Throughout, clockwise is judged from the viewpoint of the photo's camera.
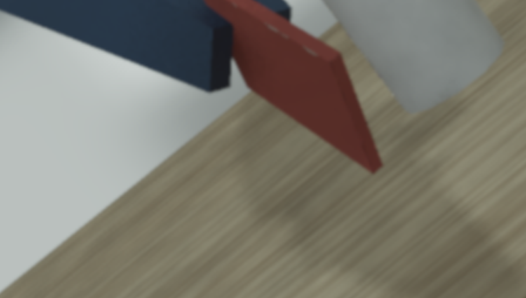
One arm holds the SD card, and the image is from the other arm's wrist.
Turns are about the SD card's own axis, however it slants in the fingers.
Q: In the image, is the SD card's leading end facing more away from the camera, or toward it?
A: toward

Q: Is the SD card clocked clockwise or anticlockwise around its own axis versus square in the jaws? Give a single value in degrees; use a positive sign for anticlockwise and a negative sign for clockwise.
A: 27

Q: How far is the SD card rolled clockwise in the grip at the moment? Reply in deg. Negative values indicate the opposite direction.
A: -27
